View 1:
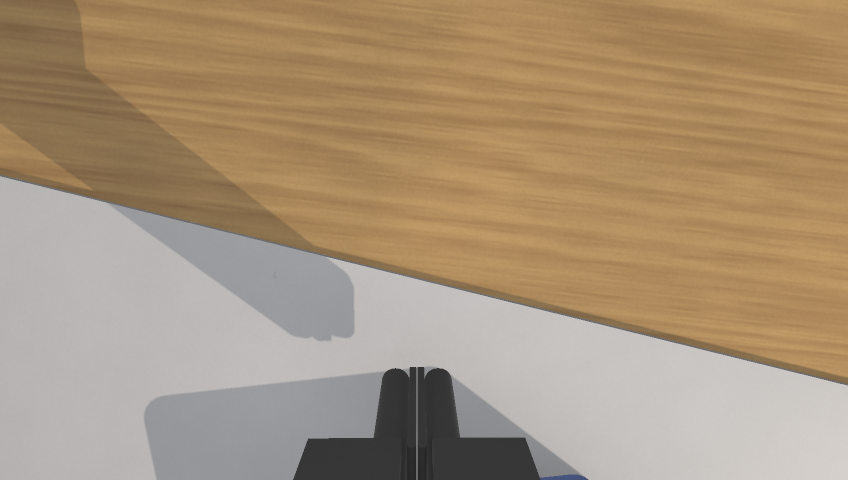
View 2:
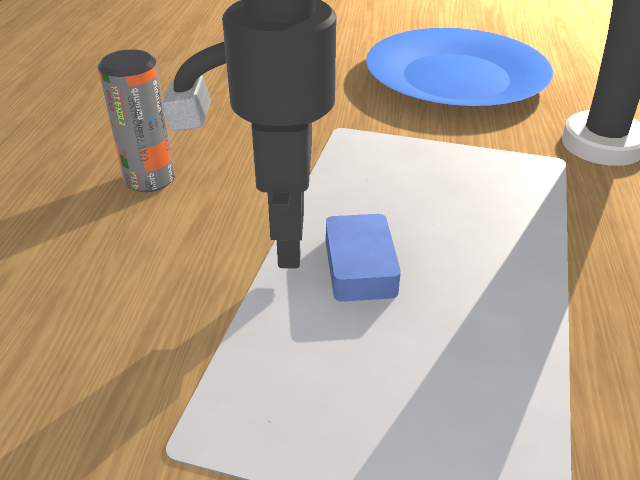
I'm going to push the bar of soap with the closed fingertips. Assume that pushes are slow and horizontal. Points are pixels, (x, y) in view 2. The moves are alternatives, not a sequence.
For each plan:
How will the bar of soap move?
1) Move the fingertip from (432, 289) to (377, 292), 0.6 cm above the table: It slides, and turns clockwise by about 25° (seen from above).
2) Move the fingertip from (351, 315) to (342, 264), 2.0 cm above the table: It slides, and turns clockwise by about 15° (seen from above).
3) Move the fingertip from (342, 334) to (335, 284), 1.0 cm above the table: It slides, and turns clockwise by about 10° (seen from above).
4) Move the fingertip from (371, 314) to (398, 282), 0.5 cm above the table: It slides, and turns counterclockwise by about 25° (seen from above).
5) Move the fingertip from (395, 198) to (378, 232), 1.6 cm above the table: It slides along with almost no turn.
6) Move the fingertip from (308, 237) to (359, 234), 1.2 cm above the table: It slides, and turns clockwise by about 35° (seen from above).
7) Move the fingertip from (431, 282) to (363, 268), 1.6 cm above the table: It slides, and turns clockwise by about 30° (seen from above).
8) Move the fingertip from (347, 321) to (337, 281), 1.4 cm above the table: It slides, and turns clockwise by about 10° (seen from above).
